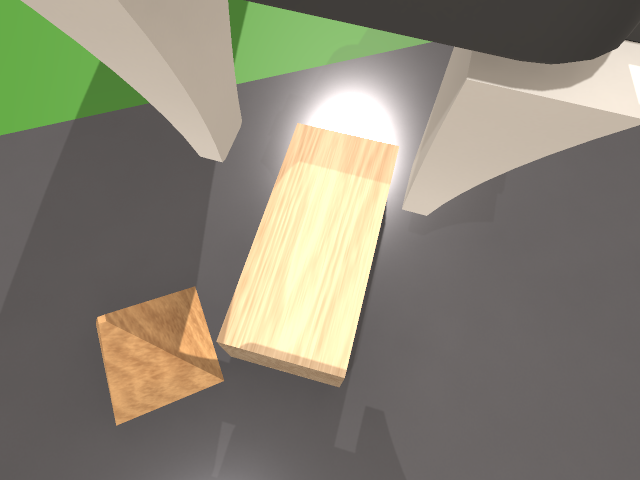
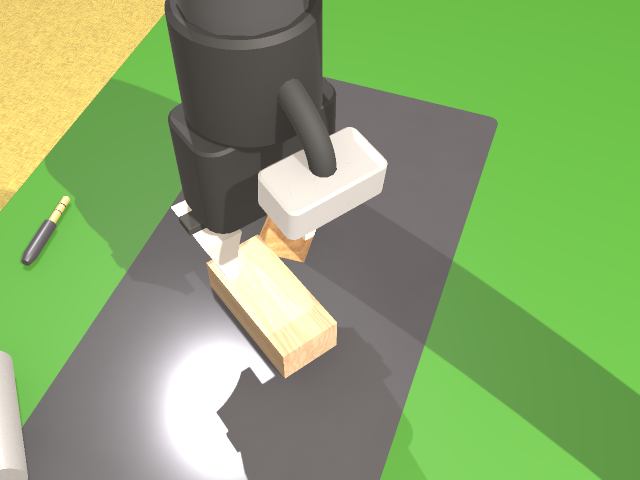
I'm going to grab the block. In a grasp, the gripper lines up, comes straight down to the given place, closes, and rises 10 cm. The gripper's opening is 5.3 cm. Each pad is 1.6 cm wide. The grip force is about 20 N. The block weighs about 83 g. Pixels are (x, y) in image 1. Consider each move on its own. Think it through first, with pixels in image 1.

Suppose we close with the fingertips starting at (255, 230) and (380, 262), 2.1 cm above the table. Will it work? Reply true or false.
Way in: clear.
The fingers overlap it by 0.9 cm from their tips.
Width at the pads: 4.5 cm
Once gripped, the pads press on it head-on.
Weight: about 83 g
Center of mass: (317, 248), 0.2 cm horizontally from the middle of where it's gripped
The pads can hold that.
Answer: true

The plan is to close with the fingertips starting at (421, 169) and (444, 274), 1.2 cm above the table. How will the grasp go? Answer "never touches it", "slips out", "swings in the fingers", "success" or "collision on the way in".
Way in: clear.
Between the pads: nothing. They close 0.7 cm to the side of it.
Answer: never touches it

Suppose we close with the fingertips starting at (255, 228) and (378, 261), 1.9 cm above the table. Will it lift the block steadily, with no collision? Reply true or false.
Way in: clear.
The fingers overlap it by 1.1 cm from their tips.
Width at the pads: 4.5 cm
Once gripped, the pads press on it head-on.
Weight: about 83 g
Center of mass: (317, 248), 0.1 cm horizontally from the middle of where it's gripped
The pads can hold that.
Answer: true

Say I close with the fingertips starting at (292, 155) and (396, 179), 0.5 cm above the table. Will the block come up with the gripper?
Way in: clear.
The fingers overlap it by 2.5 cm from their tips.
Width at the pads: 4.5 cm
Once gripped, the pads press on it head-on.
Weight: about 83 g
Center of mass: (317, 248), 4.8 cm horizontally from the middle of where it's gripped
The pads can hold that.
Answer: Yes

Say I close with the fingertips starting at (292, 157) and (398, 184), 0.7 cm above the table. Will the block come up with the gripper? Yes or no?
Way in: clear.
The fingers overlap it by 2.3 cm from their tips.
Width at the pads: 4.5 cm
Once gripped, the pads press on it head-on.
Weight: about 83 g
Center of mass: (317, 248), 4.7 cm horizontally from the middle of where it's gripped
The pads can hold that.
Answer: Yes
